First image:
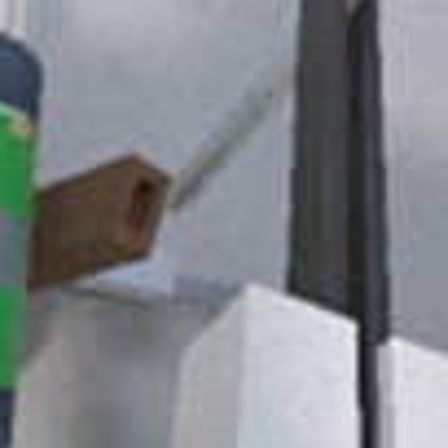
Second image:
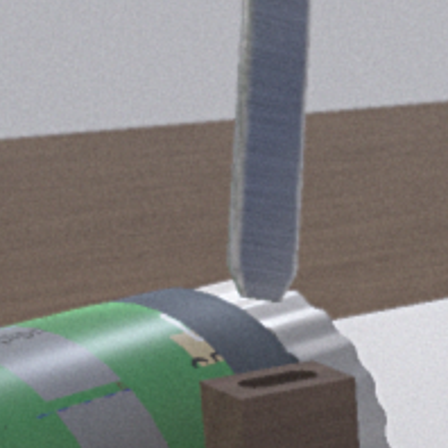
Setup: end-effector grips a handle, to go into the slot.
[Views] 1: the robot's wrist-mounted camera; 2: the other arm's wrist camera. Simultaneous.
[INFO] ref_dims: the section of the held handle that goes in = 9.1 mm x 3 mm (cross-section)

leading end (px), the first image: (175, 202)
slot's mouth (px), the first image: (141, 204)
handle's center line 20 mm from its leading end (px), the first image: (229, 137)
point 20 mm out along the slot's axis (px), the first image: (208, 182)
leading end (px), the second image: (260, 299)
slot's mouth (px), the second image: (278, 379)
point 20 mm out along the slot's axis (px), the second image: (267, 227)
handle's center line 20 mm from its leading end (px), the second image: (269, 144)
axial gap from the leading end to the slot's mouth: 10.9 mm
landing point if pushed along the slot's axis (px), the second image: (266, 381)
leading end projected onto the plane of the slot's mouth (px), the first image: (139, 214)
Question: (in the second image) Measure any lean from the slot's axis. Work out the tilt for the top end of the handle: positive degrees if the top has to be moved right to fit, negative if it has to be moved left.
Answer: -7°
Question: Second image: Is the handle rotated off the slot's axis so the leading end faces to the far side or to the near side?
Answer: near side
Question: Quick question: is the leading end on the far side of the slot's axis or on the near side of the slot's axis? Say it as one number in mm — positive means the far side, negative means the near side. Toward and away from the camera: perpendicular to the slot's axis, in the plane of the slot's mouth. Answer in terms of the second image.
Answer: -1.0
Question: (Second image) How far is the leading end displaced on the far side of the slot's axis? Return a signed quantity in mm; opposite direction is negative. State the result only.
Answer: -1.0
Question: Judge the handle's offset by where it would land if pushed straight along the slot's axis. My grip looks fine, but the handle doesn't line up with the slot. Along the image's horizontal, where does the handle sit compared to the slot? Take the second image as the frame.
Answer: To the left of it.
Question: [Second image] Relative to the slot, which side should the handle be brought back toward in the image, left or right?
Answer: Right
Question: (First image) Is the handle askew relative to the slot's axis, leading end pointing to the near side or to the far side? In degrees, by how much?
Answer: 1° to the far side
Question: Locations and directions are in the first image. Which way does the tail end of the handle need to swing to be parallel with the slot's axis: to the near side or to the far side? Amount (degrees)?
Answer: 1° to the far side
